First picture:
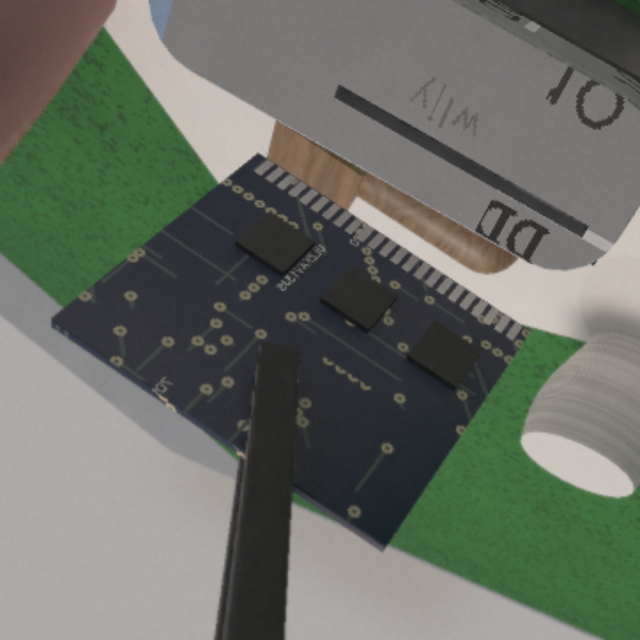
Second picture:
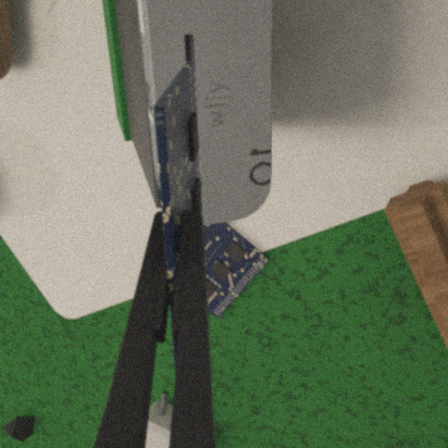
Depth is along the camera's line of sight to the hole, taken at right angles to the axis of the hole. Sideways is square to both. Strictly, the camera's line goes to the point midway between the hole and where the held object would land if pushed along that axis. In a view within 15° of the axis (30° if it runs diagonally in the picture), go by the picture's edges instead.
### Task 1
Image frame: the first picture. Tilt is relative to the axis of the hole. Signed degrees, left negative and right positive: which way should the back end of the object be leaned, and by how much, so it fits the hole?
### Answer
+12°
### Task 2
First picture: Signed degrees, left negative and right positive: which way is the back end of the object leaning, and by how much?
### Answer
-12°
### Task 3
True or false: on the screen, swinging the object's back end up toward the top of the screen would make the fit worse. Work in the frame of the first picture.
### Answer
False
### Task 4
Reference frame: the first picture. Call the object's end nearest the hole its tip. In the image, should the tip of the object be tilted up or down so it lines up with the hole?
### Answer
down
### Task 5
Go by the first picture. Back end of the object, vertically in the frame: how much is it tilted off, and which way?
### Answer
13°, down
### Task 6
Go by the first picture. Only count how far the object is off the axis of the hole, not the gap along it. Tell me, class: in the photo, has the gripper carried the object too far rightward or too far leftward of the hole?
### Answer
It has carried it too far leftward.
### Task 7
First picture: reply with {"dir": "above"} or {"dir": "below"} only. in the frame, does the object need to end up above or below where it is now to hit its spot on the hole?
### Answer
{"dir": "above"}
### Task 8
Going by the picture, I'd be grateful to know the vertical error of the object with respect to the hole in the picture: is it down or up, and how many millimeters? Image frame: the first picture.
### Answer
Down, 5 mm
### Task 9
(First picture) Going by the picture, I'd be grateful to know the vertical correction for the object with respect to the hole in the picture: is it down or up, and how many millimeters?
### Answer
Up, 5 mm
